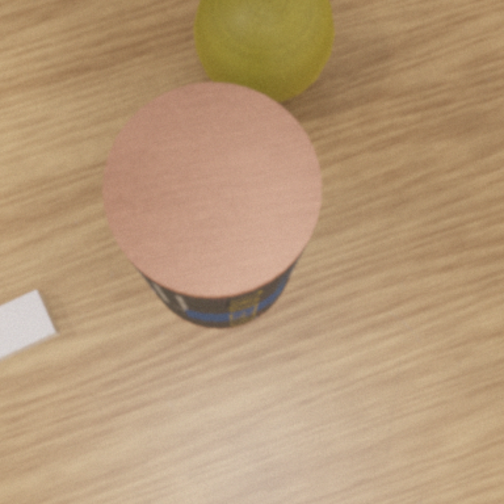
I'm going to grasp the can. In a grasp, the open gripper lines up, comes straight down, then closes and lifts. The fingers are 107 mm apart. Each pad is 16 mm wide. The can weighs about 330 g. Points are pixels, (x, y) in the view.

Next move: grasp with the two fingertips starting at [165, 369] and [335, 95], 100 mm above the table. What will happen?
It's held firmly, and lifts cleanly.
